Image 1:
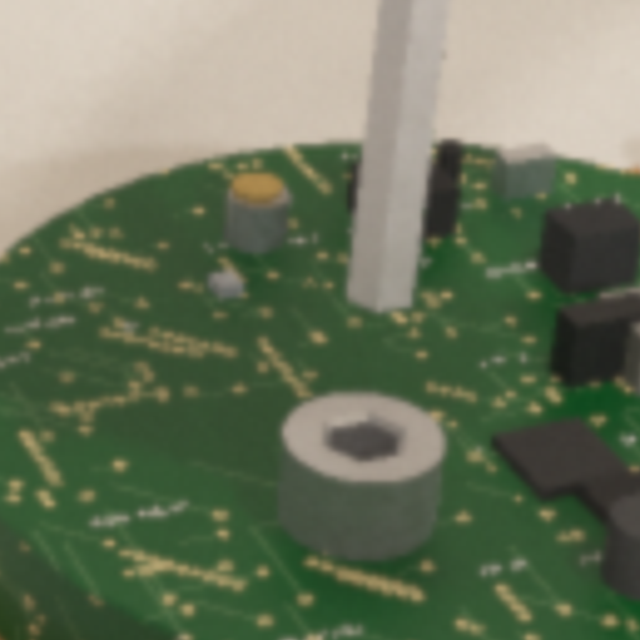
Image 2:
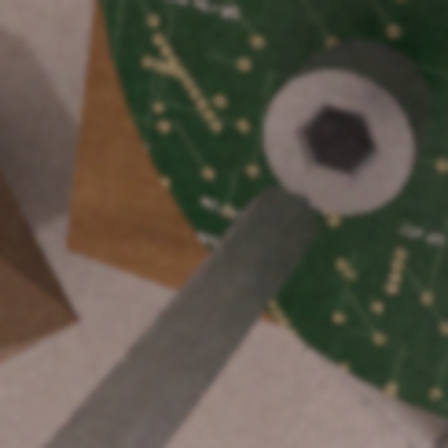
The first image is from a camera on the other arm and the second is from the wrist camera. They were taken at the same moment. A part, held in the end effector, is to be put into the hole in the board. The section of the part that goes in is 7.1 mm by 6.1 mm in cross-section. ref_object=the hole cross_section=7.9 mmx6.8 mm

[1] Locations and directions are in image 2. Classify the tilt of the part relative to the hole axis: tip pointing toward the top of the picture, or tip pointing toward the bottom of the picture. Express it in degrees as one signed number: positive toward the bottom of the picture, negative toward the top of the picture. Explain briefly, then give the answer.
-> Tip at (285, 216)
30 mm back along its center line: (135, 410)
If it were straight, that would be at (144, 399)
The difference has a component of 13.7 px toward the bottom of the picture
At about 10.74 px/mm, that's 13.7 / 10.74 = 1.3 mm
Its tail end leans asin(1.3 / 30) = 2° that way, so its tip points toward the top of the picture
So: -2

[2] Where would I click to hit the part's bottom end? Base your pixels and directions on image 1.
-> (379, 295)

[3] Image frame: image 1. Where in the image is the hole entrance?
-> (364, 436)

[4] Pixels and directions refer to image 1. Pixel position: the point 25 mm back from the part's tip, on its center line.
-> (406, 67)

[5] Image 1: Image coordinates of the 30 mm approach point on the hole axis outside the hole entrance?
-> (393, 171)

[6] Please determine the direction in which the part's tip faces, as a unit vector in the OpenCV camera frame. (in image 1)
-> [0.01, 0.79, 0.61]

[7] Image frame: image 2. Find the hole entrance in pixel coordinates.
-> (337, 144)

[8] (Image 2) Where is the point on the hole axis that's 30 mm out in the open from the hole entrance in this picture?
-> (229, 289)

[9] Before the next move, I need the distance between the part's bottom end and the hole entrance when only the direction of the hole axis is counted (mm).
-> 16.4 mm

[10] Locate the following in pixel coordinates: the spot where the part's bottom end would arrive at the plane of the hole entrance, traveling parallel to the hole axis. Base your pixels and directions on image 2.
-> (337, 143)

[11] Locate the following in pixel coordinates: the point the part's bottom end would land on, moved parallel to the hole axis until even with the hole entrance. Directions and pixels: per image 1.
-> (364, 436)
